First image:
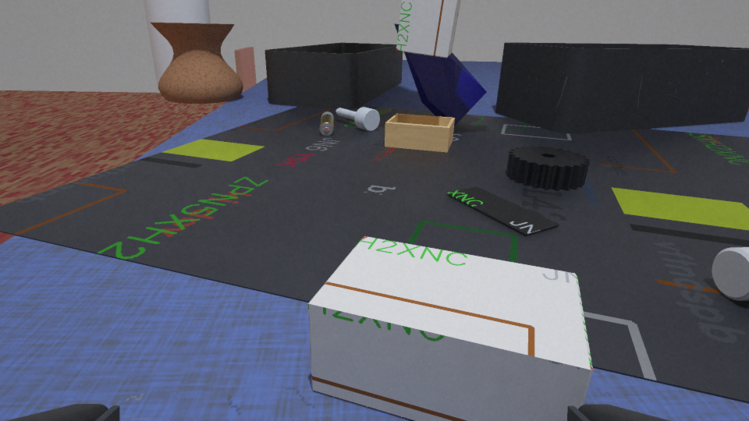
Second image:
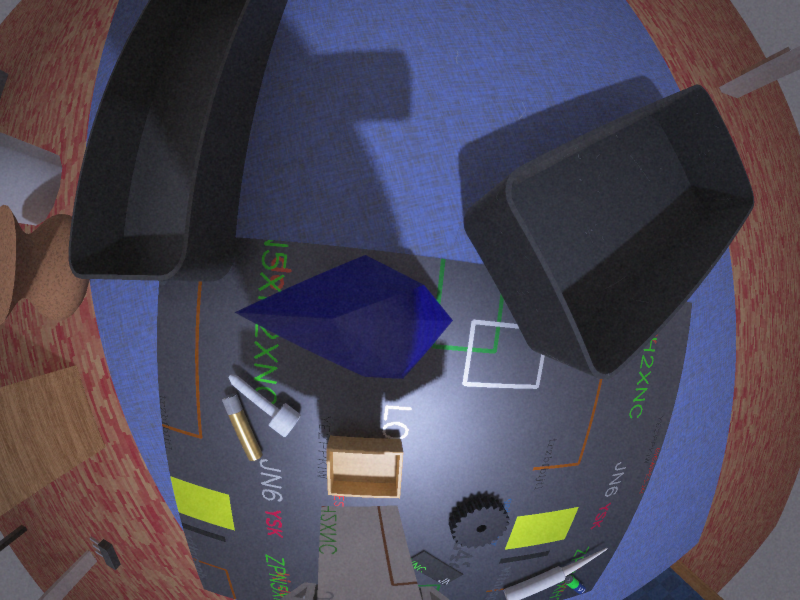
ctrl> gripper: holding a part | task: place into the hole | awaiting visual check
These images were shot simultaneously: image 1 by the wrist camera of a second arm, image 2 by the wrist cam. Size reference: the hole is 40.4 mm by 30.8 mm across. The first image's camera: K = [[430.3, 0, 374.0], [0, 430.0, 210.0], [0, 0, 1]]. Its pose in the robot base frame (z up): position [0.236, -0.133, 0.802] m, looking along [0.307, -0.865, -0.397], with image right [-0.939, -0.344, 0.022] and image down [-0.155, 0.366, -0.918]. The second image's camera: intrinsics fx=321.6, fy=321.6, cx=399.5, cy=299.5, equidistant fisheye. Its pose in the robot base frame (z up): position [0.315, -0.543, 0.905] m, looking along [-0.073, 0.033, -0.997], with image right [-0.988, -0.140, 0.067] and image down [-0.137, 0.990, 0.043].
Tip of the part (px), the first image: (424, 52)
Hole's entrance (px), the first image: (421, 119)
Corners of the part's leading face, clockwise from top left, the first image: (397, 50), (404, 47), (450, 53), (446, 58)
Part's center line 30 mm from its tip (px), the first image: (431, 3)
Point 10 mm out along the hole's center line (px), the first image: (422, 105)
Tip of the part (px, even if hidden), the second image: (359, 523)
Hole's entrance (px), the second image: (364, 475)
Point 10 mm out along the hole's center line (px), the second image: (363, 484)
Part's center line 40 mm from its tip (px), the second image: (366, 591)
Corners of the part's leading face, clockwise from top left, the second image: (322, 505), (395, 505), (393, 537), (325, 538)
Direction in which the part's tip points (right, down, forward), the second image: [-0.16, -0.11, 0.98]
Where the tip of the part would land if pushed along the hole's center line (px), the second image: (362, 473)
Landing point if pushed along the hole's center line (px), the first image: (420, 119)
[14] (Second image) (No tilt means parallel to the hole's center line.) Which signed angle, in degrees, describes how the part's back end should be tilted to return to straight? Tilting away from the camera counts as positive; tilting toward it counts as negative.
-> -4°
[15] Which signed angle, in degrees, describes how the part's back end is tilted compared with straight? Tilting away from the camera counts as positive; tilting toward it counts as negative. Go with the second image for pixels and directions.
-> +4°
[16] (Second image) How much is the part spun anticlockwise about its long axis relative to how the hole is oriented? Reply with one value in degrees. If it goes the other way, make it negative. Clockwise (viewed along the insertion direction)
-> 0
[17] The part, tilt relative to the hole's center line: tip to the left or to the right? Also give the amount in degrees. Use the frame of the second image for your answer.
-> Left, 6 degrees
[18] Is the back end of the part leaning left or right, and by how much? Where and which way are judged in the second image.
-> Right, 6°
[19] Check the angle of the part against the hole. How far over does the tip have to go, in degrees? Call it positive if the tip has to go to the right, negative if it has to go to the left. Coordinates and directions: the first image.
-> +5°
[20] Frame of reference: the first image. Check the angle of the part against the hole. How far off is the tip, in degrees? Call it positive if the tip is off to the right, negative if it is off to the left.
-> -5°
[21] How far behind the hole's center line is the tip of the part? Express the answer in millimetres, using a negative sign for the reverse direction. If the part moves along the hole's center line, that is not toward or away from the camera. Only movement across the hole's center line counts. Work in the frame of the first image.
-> 1.4
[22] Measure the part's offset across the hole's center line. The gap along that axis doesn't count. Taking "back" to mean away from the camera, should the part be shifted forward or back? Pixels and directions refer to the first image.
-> forward
